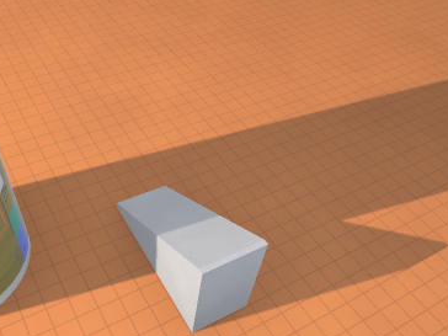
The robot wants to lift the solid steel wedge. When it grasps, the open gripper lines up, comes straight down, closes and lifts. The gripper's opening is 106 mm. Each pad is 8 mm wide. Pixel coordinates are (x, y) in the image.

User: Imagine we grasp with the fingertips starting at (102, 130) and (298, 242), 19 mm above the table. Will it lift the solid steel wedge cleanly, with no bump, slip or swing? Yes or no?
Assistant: No
